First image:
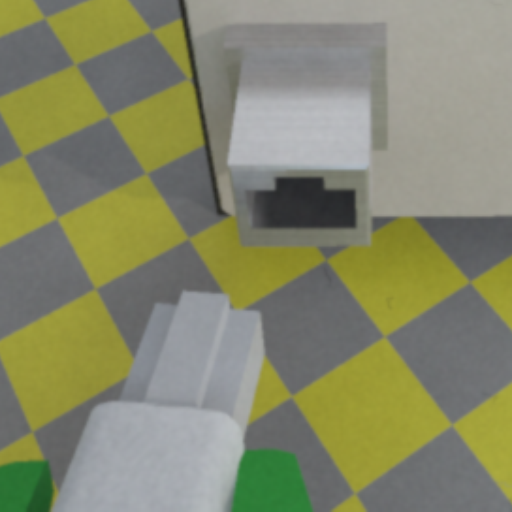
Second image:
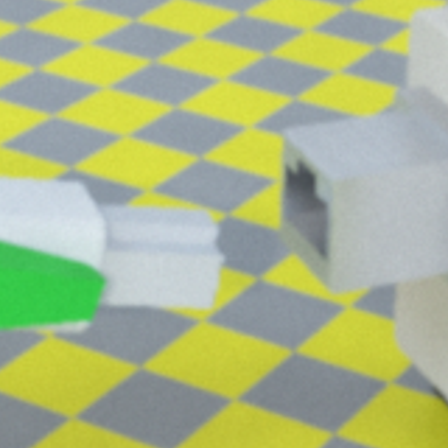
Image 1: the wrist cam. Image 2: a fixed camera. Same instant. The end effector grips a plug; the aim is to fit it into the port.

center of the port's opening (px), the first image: [301, 209]
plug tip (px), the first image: [211, 326]
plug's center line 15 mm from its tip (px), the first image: [173, 449]
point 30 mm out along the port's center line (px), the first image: [282, 491]
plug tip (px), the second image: [204, 261]
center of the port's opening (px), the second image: [305, 210]
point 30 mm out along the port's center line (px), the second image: [59, 253]
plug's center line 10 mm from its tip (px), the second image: [125, 257]
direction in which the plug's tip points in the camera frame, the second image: [0.92, 0.12, 0.38]
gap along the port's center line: 8.3 mm
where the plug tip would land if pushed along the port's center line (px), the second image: [268, 249]
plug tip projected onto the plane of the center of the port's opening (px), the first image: [220, 261]
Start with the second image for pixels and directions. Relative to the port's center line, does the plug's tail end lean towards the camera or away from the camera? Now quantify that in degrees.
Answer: 1° away
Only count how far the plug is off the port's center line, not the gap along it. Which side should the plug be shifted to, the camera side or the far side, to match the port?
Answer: The camera side, 13.6 mm.
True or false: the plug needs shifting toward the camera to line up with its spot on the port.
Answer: True
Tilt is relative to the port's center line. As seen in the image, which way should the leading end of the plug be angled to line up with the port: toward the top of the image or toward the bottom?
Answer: top
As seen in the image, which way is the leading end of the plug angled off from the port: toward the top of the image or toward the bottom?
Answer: bottom
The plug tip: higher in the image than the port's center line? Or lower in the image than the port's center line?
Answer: lower
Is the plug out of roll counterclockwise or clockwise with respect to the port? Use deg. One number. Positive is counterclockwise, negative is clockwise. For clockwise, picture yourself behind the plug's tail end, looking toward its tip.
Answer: 1
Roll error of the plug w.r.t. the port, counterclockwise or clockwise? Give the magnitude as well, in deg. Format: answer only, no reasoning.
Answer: 1° counterclockwise
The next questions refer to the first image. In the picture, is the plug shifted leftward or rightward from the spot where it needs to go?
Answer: It's shifted leftward.
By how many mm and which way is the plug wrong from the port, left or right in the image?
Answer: 8.6 mm left
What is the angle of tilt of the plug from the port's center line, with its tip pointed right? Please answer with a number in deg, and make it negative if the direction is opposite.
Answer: 7
